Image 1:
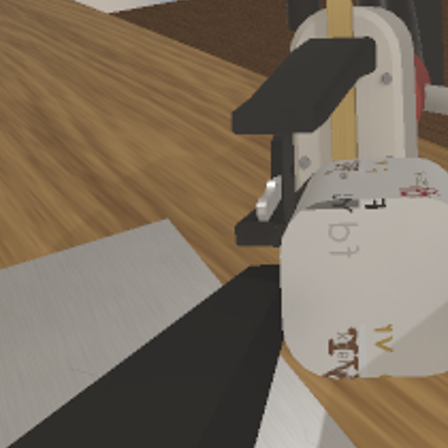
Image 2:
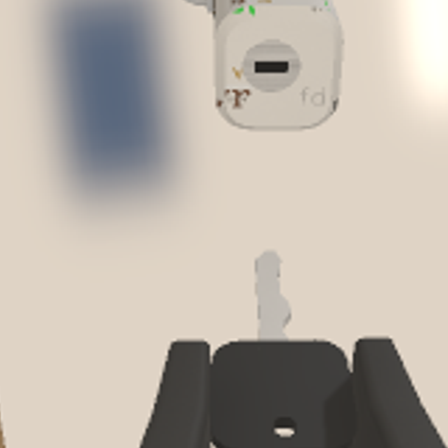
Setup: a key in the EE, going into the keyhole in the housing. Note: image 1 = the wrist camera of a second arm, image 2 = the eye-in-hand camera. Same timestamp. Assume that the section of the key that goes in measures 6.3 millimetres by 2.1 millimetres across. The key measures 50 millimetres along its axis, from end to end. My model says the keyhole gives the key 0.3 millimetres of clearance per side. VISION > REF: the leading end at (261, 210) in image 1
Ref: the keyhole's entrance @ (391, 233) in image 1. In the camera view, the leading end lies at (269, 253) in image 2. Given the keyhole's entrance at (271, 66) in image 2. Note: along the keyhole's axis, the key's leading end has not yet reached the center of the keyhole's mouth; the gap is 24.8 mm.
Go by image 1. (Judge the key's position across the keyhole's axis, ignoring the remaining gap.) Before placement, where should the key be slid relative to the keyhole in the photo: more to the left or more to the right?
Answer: It should be slid more to the right.
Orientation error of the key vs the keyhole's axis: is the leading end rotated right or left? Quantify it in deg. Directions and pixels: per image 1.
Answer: 0°
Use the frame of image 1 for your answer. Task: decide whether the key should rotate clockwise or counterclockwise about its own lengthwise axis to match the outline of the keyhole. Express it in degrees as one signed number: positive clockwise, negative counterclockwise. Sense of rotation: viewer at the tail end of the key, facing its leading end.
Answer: 0
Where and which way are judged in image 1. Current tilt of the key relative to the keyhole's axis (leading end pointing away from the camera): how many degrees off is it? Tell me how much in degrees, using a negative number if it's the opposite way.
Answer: 0
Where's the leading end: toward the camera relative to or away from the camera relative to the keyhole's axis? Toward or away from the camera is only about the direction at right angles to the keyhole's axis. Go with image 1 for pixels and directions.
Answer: Away
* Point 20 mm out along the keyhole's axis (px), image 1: (391, 207)
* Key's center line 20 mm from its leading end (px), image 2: (275, 323)
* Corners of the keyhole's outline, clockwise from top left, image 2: (255, 60), (288, 60), (287, 72), (255, 72)
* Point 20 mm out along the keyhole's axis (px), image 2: (278, 115)
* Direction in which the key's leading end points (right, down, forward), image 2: [-0.01, -0.61, 0.79]
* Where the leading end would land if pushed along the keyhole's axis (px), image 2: (263, 183)
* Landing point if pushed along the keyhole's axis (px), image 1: (240, 242)
